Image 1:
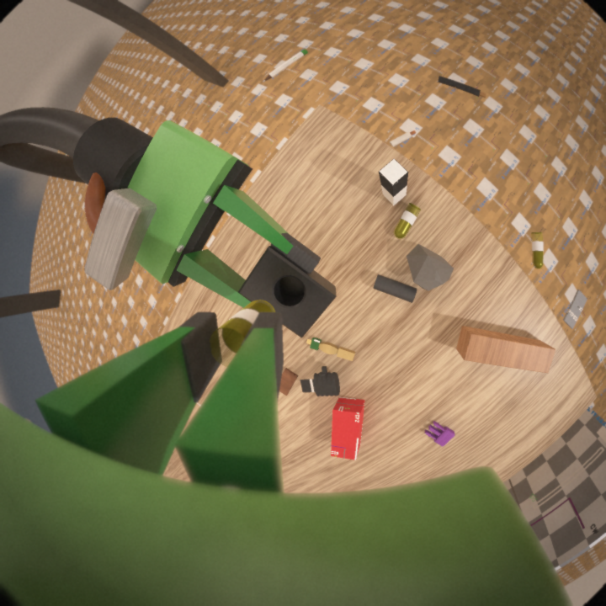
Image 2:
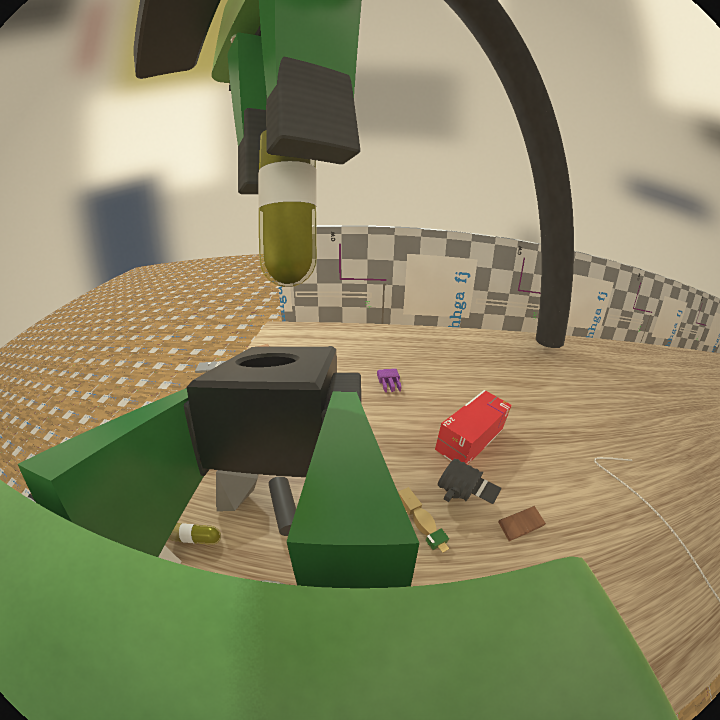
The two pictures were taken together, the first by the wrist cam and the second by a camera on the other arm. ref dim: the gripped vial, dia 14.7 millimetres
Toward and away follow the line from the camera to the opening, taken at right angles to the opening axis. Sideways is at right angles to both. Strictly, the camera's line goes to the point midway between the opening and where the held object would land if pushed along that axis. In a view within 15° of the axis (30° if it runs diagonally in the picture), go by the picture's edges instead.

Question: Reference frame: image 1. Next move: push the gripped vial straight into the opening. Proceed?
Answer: Not yet. Swing the gripped vial's tail end 4 deg right, pivoting on its tip. Shift the gripped vial 5.4 mm right and 7.8 mm to the near side. Then guide it straight in.
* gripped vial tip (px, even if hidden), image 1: (264, 311)
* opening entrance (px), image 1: (288, 292)
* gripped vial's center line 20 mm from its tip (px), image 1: (249, 326)
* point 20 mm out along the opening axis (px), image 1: (282, 304)
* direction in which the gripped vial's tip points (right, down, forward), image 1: [0.15, -0.26, 0.95]
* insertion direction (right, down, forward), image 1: [0.10, -0.32, 0.94]
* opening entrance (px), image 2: (267, 359)
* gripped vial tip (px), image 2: (289, 286)
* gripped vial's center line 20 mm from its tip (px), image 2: (287, 209)
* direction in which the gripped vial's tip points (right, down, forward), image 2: [0.01, 0.96, 0.29]
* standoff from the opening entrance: 20.1 mm
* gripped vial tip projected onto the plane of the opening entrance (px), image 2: (291, 363)
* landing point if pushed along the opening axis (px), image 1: (272, 298)
